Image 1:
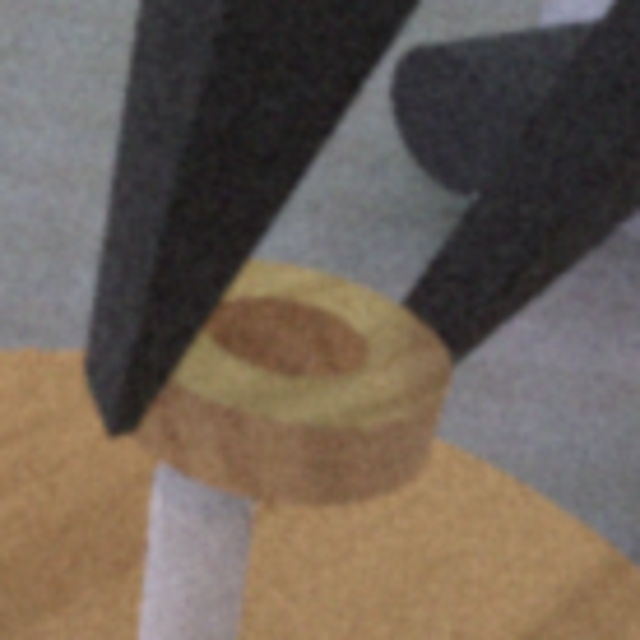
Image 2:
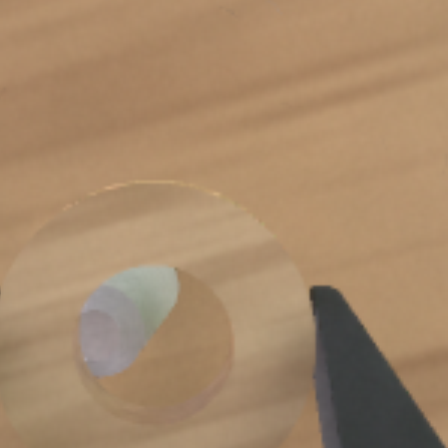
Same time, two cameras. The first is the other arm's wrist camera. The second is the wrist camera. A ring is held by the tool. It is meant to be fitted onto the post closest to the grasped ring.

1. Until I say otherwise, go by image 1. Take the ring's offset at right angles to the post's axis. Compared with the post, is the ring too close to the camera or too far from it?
Too far
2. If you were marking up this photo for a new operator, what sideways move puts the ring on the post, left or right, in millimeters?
Left, 4 mm
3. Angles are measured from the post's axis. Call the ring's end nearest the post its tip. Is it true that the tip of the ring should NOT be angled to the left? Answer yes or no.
yes
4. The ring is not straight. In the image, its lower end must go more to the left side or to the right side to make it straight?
right
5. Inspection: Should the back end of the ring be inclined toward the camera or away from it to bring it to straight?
The back end should be inclined 7° toward the camera.
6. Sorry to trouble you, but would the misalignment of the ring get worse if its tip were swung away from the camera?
No
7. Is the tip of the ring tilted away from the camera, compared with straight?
No
